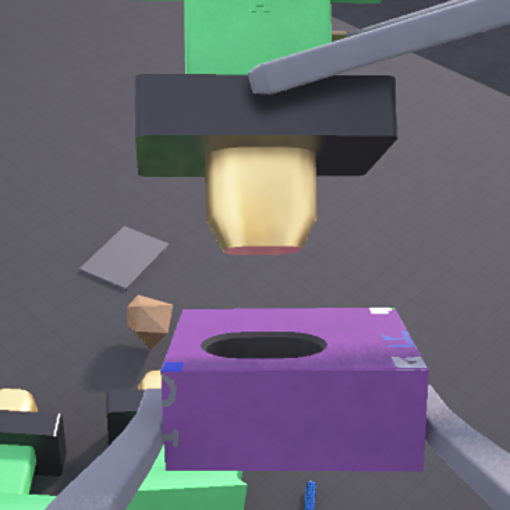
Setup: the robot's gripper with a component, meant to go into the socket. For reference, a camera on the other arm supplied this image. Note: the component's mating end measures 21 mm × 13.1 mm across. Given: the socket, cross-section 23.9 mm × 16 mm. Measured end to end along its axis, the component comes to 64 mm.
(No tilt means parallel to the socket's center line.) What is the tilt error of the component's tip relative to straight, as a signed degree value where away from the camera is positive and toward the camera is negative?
-22°
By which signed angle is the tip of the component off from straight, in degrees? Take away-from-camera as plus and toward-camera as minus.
-22°
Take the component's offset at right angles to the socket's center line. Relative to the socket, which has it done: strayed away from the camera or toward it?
toward
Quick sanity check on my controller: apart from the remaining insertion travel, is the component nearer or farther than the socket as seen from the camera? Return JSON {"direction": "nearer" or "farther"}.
{"direction": "nearer"}
